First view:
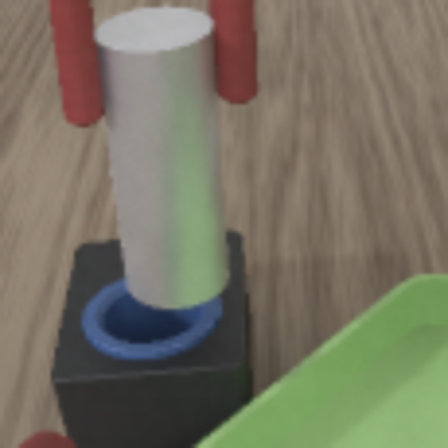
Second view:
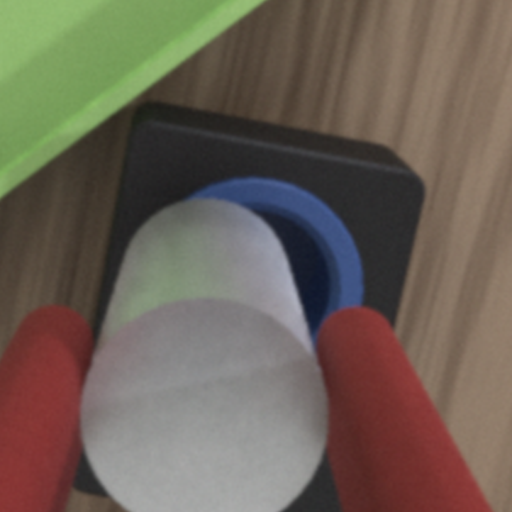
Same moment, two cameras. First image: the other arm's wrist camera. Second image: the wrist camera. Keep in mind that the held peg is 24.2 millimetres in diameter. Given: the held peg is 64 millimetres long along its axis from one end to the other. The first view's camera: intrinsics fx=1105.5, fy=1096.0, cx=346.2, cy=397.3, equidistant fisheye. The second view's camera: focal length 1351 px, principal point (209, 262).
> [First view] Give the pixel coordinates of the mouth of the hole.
(151, 309)
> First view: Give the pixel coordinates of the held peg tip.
(177, 277)
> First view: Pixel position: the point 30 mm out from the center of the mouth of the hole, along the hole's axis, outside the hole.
(134, 204)
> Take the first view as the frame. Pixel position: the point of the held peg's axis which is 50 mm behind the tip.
(158, 88)
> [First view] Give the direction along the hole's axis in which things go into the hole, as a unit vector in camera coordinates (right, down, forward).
[0.03, 0.76, 0.65]
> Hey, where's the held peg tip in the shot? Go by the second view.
(205, 281)
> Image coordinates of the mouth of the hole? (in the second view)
(251, 290)
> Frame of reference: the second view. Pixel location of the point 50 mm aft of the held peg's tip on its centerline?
(204, 378)
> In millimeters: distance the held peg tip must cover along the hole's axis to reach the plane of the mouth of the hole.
10.5 mm
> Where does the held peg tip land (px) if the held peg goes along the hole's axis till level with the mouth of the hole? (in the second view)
(203, 264)
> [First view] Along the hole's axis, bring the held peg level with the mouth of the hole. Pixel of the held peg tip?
(182, 313)
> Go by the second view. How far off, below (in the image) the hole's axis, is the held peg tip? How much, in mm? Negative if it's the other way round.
-4.1
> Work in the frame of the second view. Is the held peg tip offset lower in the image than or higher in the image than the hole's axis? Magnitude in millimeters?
Higher, 4.1 mm
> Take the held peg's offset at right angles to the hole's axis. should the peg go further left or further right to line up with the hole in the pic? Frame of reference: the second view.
further right
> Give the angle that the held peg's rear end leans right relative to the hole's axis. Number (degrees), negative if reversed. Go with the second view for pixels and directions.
-1
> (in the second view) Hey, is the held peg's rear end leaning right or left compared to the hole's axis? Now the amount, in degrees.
Left, 1°
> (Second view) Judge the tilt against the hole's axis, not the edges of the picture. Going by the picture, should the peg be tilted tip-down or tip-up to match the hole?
tip-up
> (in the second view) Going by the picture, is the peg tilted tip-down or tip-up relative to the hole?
tip-down
